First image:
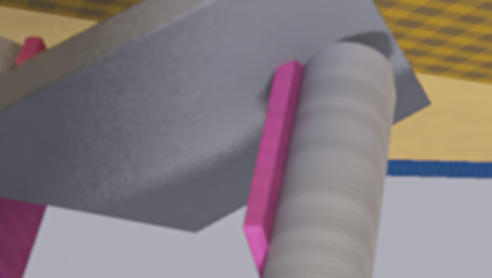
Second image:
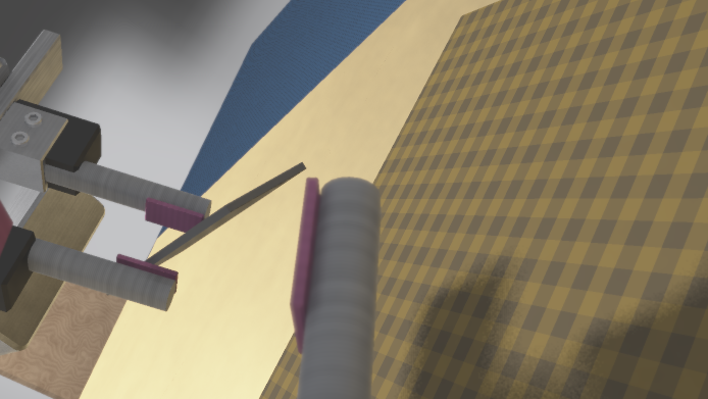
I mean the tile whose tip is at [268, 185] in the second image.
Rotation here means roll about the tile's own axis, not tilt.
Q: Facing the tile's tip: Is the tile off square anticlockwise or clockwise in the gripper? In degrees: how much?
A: 31° clockwise

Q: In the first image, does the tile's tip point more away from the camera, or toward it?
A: away

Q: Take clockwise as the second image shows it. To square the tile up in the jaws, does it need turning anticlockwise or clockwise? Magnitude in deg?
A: 31° anticlockwise

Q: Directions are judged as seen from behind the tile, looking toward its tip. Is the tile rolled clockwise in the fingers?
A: no

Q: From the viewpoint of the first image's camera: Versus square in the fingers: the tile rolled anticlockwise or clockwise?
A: anticlockwise
